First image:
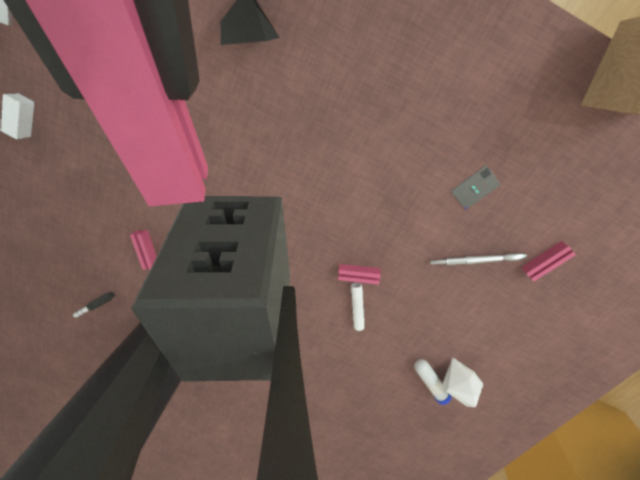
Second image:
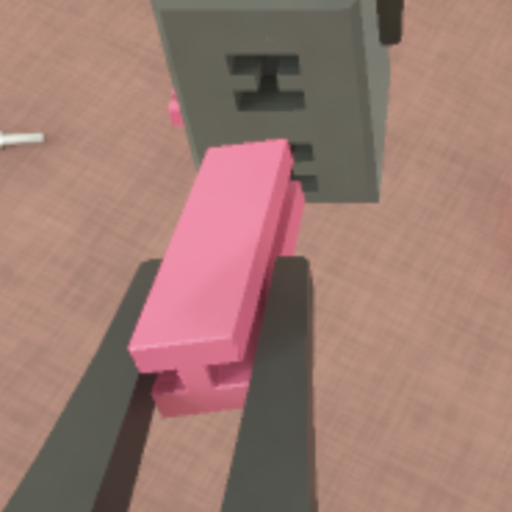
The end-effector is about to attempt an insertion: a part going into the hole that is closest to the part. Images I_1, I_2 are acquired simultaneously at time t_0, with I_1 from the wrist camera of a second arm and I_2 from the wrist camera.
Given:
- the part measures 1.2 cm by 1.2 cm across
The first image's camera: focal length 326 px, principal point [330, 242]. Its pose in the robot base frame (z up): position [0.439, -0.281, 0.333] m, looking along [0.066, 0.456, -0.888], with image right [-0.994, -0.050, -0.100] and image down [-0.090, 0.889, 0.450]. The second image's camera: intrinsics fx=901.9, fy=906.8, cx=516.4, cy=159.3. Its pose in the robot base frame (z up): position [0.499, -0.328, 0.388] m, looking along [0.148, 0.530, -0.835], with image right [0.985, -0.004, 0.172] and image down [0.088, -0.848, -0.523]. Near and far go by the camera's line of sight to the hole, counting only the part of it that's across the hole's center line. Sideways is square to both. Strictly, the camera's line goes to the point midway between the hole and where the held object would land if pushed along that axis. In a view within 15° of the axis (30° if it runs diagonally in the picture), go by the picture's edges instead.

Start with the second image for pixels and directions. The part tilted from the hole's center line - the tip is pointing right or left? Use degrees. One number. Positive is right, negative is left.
2

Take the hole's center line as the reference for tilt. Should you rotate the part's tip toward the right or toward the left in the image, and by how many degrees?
Toward the left, 2°

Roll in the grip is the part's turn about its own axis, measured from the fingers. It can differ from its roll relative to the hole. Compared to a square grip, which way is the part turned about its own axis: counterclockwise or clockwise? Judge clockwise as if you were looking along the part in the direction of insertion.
counterclockwise

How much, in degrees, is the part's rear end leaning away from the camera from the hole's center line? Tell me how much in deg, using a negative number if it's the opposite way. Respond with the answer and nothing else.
-7

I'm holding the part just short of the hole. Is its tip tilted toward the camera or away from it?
Away from the camera.

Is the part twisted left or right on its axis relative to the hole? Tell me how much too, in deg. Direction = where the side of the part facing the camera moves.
7° left
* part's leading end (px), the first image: [180, 186]
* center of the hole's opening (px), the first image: [213, 256]
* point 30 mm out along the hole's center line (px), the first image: [183, 164]
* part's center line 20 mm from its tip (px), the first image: [144, 107]
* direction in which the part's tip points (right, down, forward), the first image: [-0.01, 0.62, 0.78]
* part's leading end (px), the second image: [258, 174]
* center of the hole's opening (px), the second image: [266, 83]
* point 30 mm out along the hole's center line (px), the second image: [236, 201]
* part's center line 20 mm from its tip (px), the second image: [232, 257]
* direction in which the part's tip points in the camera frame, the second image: [-0.06, -0.55, 0.83]
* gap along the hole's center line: 24.0 mm
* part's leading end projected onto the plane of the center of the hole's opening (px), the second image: [280, 82]
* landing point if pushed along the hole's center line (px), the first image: [205, 256]

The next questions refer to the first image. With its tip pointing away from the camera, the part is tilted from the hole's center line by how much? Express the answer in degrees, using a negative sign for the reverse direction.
7

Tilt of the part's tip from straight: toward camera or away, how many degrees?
Away, 7°
